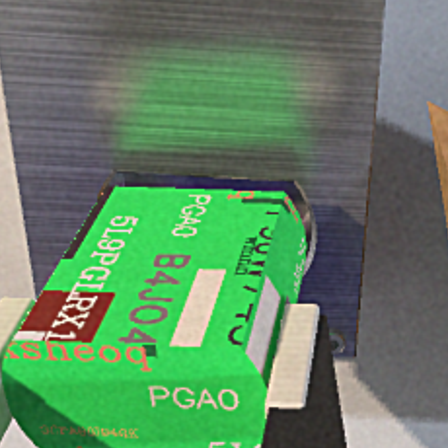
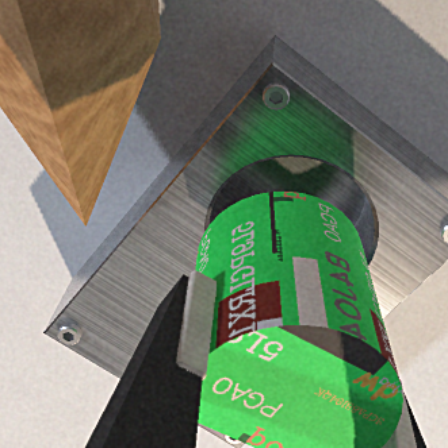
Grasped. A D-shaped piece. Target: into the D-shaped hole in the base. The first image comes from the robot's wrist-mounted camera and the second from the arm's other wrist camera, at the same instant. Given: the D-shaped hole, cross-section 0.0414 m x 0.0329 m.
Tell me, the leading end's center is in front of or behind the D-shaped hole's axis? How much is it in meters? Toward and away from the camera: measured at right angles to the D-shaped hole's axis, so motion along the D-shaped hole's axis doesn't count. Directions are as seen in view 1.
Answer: 0.0038 m in front
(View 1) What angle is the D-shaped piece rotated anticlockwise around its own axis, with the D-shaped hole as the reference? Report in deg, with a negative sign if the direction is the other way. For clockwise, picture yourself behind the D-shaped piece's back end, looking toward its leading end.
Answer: 4
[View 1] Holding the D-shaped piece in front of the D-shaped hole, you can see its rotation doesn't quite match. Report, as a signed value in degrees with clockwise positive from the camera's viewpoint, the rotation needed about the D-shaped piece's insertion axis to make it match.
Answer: +4 degrees
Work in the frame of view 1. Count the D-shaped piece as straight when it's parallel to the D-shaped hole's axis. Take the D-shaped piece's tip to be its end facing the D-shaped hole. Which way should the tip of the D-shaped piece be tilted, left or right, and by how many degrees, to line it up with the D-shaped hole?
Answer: Left, 5 degrees
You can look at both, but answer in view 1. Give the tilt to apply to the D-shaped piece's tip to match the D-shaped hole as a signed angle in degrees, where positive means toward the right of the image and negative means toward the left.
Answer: -5°
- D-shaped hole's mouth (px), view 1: (206, 232)
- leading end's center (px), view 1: (201, 240)
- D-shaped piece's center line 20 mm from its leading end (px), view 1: (174, 308)
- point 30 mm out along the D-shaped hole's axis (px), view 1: (182, 332)
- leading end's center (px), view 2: (280, 262)
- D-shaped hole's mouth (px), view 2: (291, 233)
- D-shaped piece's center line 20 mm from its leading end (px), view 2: (284, 322)
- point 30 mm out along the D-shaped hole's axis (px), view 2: (291, 312)
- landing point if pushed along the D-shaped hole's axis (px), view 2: (280, 243)
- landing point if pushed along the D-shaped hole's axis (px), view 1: (207, 216)
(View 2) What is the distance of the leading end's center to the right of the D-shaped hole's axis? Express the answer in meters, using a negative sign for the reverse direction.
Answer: -0.0026
